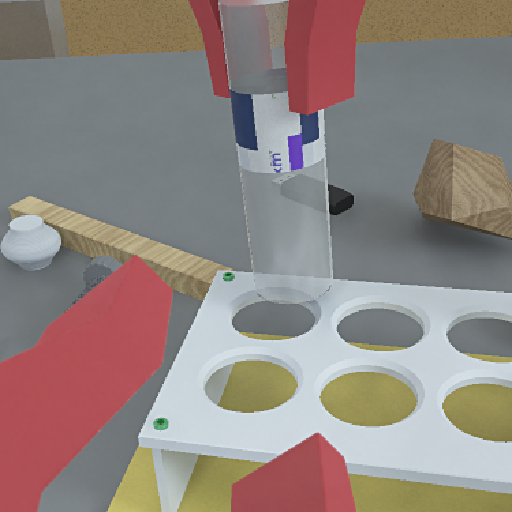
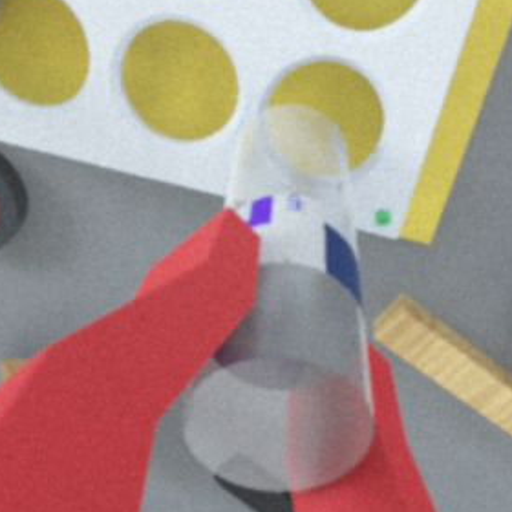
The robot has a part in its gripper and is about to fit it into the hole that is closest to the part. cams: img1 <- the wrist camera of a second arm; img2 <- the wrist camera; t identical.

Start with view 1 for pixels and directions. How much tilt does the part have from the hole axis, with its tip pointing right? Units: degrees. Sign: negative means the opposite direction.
+4
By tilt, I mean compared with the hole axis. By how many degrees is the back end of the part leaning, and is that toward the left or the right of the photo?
4°, toward the left.
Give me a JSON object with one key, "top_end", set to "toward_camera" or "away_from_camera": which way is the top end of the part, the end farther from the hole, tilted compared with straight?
{"top_end": "away_from_camera"}
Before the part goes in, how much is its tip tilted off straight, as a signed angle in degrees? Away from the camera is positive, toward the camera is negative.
-4°
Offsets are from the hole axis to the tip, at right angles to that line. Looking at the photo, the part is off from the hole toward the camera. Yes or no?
No
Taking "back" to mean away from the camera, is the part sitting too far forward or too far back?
too far back
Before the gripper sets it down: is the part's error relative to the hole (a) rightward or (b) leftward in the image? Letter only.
a
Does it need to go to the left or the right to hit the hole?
left
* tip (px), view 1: [294, 286]
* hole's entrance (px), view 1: [273, 312]
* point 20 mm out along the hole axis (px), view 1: [272, 262]
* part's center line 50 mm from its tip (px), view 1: [280, 145]
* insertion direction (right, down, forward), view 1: [0.05, 0.76, 0.65]
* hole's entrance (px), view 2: [324, 124]
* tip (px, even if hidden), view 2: [291, 157]
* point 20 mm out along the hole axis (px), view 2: [319, 152]
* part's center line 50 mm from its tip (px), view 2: [286, 268]
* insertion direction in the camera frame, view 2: [0.07, -0.56, 0.83]
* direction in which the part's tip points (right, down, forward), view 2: [0.00, -0.62, 0.79]
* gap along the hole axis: 6 mm
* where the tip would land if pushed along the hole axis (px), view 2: [294, 148]
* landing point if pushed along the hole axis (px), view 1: [294, 301]
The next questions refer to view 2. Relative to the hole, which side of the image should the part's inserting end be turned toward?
Right
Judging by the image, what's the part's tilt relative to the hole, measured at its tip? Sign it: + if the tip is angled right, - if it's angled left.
-5°
